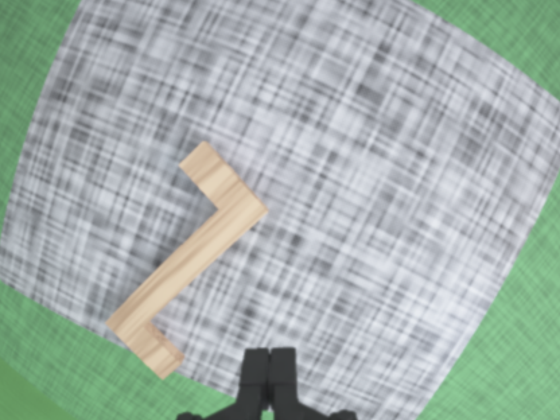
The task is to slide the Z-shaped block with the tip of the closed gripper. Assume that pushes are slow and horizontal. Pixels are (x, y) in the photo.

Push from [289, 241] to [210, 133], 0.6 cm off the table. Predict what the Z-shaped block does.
It slides, and turns counterclockwise by about 30° (seen from above).

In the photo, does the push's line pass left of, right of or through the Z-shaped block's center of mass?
Right of it

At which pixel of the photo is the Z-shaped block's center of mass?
[180, 269]

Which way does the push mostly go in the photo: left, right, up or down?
up
